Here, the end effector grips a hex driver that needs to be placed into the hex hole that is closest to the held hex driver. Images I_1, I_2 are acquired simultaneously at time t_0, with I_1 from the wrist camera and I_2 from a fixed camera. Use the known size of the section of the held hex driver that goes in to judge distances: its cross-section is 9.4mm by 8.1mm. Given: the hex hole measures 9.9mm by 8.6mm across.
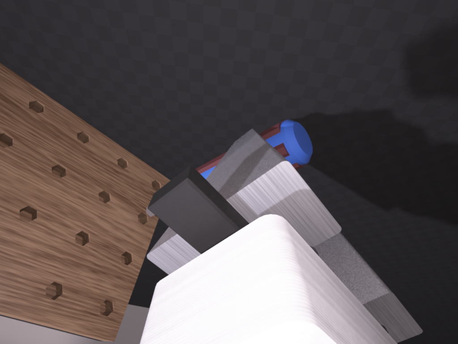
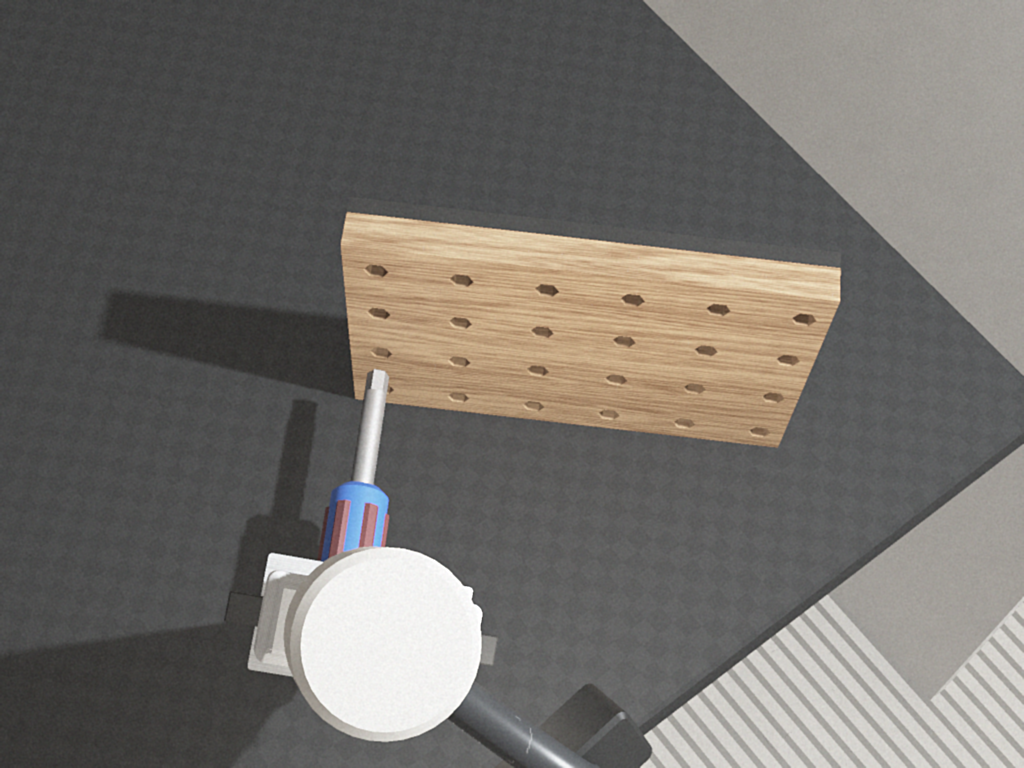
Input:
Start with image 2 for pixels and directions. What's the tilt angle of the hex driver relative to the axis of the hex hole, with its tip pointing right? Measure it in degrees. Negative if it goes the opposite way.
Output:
-1
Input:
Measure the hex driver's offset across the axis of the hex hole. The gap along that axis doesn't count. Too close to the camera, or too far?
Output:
Too far.
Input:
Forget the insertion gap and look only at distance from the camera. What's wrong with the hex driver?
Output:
Too far from the camera.
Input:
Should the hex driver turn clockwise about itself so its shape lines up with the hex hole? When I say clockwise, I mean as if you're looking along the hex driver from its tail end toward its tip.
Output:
No
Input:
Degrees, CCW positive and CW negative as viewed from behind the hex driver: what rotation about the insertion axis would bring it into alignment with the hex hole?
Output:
11°
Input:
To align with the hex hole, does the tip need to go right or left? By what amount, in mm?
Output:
0 mm
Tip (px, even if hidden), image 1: (150, 211)
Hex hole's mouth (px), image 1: (143, 218)
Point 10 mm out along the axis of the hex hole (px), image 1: (150, 215)
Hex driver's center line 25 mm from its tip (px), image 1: (169, 202)
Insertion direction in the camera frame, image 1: [-0.73, 0.34, 0.59]
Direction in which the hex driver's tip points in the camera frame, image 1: [-0.72, 0.35, 0.60]
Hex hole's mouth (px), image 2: (381, 352)
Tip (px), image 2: (378, 373)
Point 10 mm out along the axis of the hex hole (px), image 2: (377, 373)
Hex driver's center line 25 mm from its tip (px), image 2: (370, 425)
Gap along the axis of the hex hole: 8 mm
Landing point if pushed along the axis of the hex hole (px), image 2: (381, 357)
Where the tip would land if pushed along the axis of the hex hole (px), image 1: (144, 213)
